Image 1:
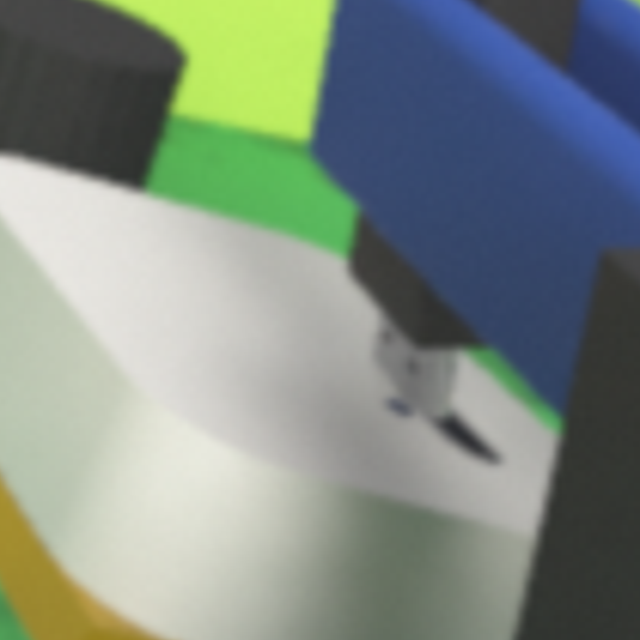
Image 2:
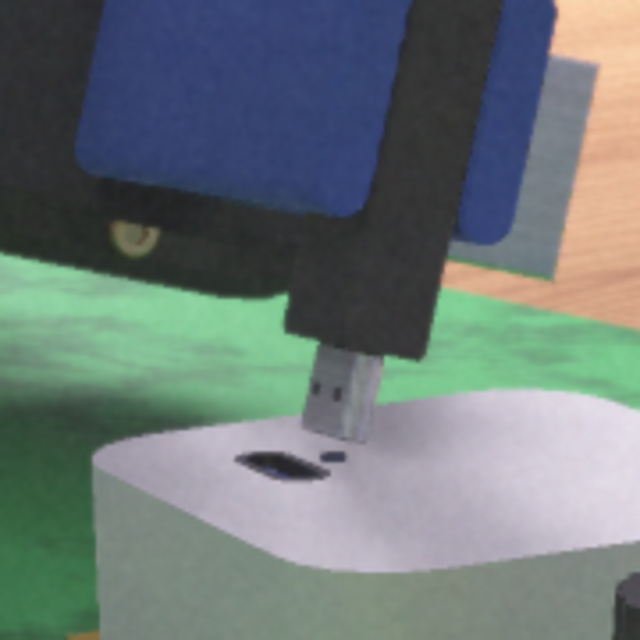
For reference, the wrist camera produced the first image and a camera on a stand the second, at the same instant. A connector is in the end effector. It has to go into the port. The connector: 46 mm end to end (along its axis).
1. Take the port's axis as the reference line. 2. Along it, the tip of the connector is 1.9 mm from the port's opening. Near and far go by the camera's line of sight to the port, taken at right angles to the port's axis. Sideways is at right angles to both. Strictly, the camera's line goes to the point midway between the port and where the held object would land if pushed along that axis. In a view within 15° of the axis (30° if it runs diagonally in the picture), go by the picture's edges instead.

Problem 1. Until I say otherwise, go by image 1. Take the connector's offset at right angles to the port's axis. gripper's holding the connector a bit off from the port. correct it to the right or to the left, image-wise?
to the right
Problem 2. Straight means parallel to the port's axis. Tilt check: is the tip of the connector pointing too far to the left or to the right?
right
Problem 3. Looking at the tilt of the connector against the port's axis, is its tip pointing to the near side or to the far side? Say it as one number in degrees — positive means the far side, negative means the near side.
15
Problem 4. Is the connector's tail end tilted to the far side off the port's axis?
No
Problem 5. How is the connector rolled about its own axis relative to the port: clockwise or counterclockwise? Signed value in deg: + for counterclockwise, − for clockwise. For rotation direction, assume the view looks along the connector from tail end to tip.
-1
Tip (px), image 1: [408, 386]
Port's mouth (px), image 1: [447, 423]
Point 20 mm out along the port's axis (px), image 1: [556, 203]
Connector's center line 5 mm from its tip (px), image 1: [419, 332]
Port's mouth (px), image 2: [281, 466]
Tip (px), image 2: [332, 436]
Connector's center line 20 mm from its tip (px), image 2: [387, 181]
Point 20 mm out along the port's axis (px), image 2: [270, 210]
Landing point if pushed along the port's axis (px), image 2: [333, 461]
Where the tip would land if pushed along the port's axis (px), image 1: [398, 407]
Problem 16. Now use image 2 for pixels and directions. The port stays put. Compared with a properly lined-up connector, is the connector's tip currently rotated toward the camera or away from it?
The tip is rotated 11° toward the camera.
